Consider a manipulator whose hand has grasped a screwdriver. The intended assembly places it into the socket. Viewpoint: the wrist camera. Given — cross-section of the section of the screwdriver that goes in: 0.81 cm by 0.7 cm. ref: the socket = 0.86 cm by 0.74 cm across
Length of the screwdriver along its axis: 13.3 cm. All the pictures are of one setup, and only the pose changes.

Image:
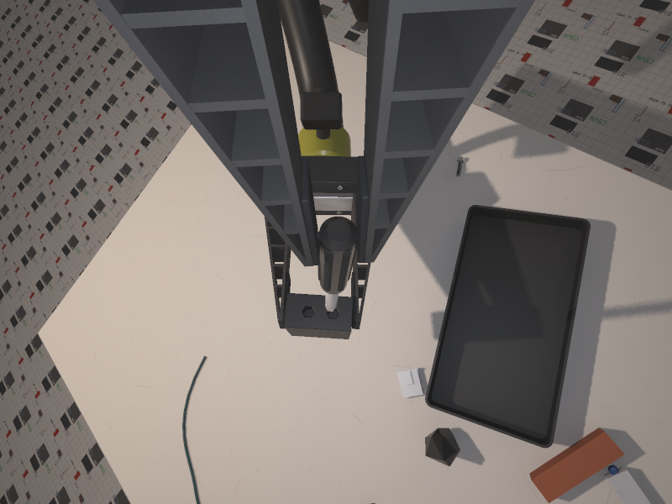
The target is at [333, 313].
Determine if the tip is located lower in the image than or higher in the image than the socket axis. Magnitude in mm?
higher, 0.2 mm
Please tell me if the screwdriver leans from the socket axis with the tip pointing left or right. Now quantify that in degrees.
left, 1.7°
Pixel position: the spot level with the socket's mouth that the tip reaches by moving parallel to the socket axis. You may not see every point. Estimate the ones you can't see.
[331, 312]

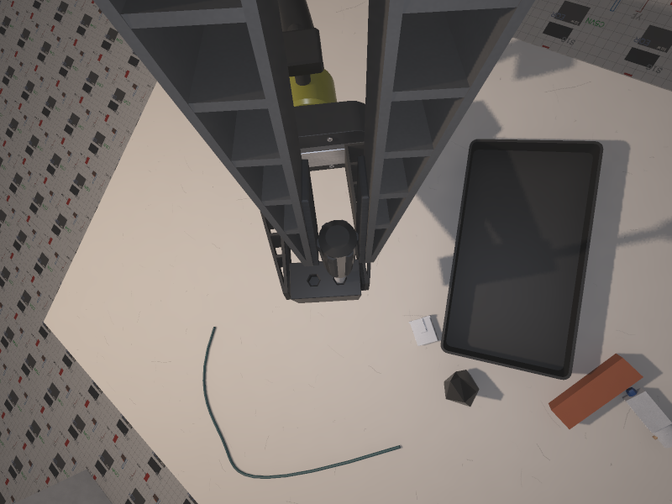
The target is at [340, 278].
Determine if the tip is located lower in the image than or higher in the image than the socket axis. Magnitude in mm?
0.0 mm
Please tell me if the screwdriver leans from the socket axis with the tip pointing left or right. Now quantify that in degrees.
0.0°
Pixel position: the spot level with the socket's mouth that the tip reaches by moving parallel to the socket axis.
[340, 278]

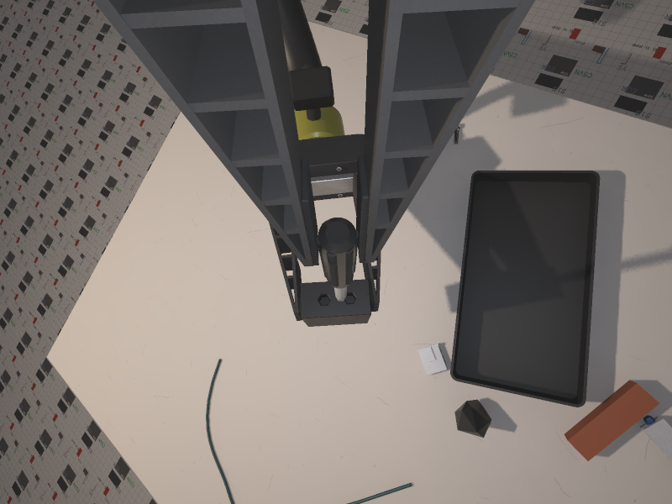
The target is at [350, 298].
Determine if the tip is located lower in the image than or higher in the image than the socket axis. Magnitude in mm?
lower, 0.6 mm
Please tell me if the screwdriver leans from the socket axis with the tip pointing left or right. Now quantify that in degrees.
0.0°
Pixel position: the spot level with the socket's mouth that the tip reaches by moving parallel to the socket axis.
[341, 298]

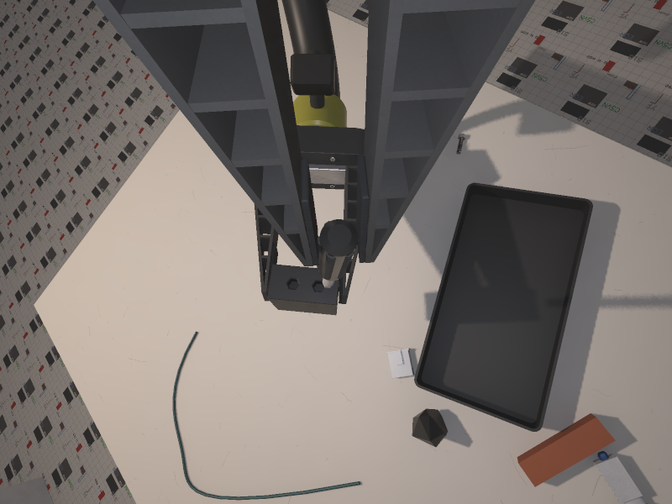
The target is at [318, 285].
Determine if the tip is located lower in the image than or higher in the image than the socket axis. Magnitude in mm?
lower, 0.1 mm
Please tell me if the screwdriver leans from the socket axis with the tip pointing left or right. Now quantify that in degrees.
left, 3.0°
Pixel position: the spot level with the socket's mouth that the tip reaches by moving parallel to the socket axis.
[328, 286]

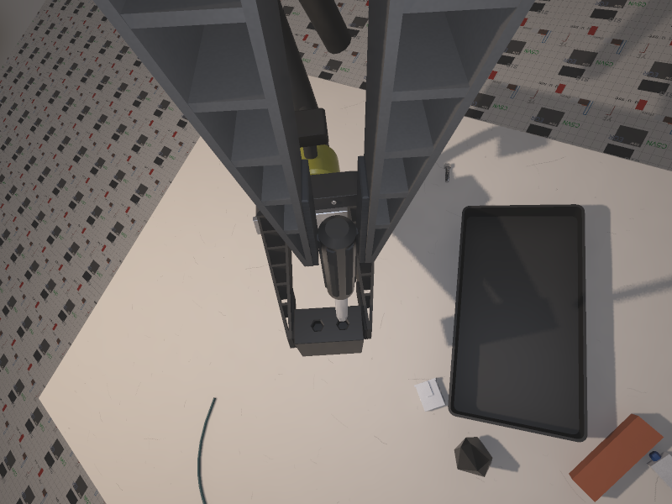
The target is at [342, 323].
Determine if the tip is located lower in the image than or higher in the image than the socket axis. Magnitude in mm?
higher, 0.1 mm
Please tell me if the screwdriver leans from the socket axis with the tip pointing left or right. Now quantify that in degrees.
0.0°
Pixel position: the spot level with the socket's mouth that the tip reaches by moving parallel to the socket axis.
[342, 323]

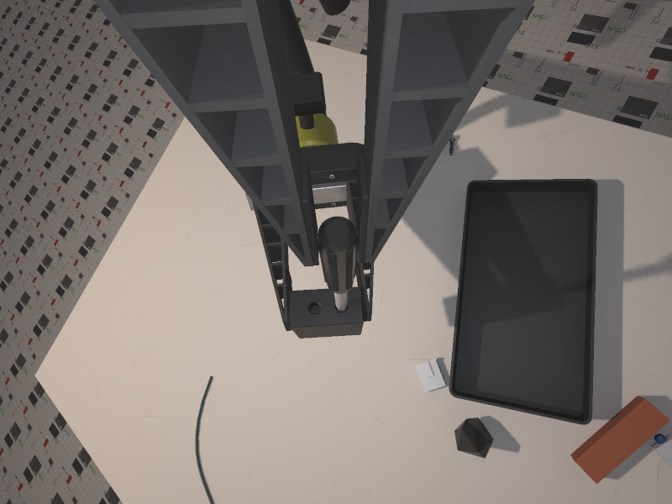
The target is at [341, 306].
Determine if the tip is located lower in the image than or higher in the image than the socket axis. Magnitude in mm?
higher, 0.1 mm
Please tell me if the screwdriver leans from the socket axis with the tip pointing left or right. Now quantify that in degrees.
0.0°
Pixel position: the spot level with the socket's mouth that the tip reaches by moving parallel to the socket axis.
[341, 306]
